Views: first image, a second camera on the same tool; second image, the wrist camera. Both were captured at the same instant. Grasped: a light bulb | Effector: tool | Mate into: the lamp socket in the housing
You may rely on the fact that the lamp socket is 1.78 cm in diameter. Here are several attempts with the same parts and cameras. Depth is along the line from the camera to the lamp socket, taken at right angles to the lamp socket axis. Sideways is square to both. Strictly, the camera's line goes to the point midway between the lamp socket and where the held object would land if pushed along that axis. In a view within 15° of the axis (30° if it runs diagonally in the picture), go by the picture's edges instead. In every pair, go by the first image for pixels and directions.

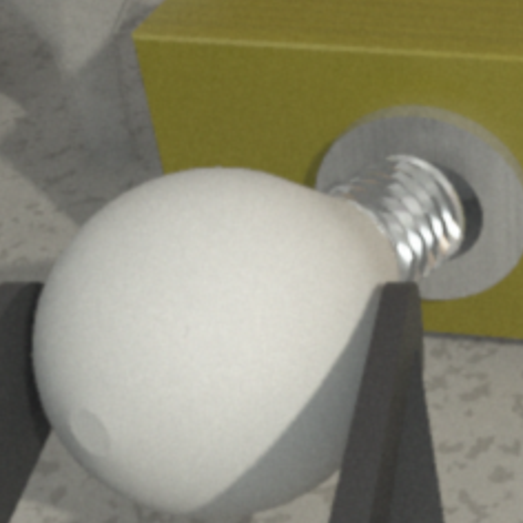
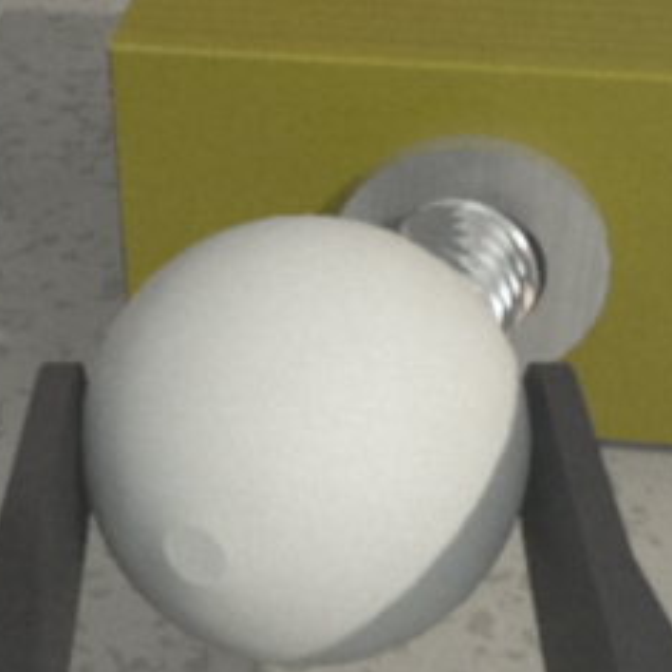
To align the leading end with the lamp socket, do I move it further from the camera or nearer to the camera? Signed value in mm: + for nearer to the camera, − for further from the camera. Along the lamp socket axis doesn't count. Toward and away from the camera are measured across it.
-2.2
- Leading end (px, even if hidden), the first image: [415, 209]
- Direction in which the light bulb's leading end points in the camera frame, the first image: [0.45, -0.40, 0.80]

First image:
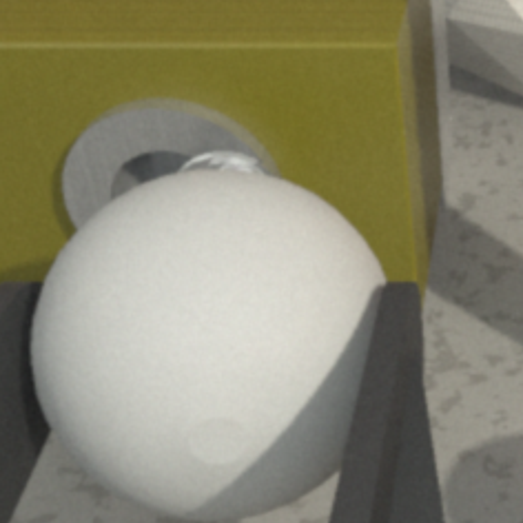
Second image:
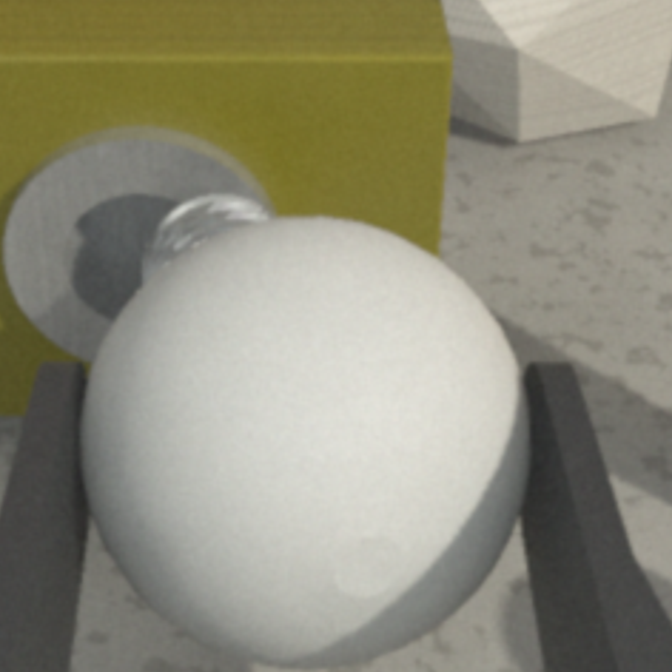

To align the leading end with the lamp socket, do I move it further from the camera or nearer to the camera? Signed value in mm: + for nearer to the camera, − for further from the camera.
-5.3

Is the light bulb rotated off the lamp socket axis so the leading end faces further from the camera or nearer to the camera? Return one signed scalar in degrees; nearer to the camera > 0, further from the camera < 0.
-14
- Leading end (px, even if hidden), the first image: [225, 204]
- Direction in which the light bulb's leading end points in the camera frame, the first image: [-0.24, -0.42, 0.87]

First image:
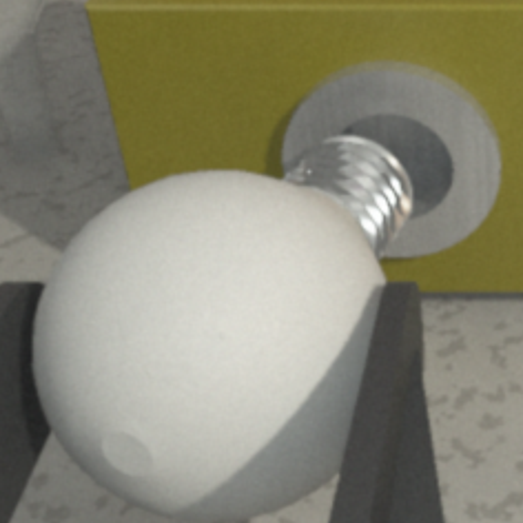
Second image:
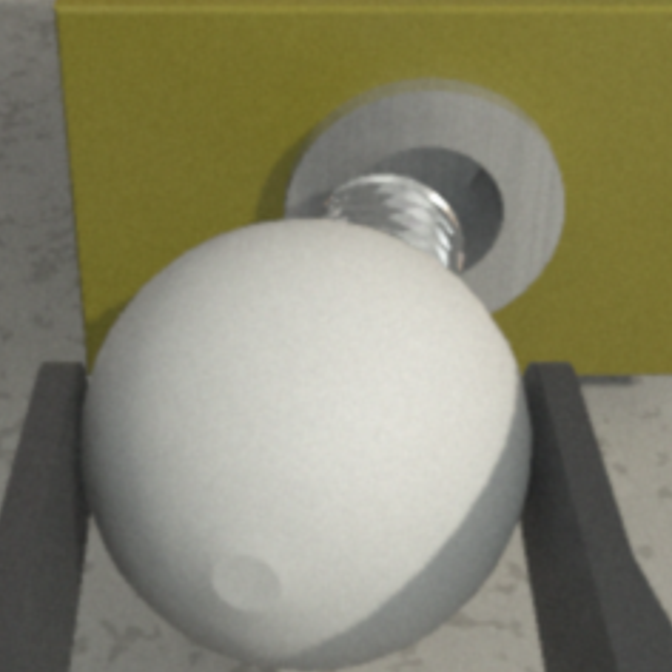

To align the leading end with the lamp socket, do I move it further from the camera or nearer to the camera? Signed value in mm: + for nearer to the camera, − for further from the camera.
1.6

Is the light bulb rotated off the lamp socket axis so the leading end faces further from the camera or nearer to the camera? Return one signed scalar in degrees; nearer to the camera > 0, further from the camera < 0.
0
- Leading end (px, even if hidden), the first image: [358, 187]
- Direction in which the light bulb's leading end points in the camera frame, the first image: [0.25, -0.49, 0.84]
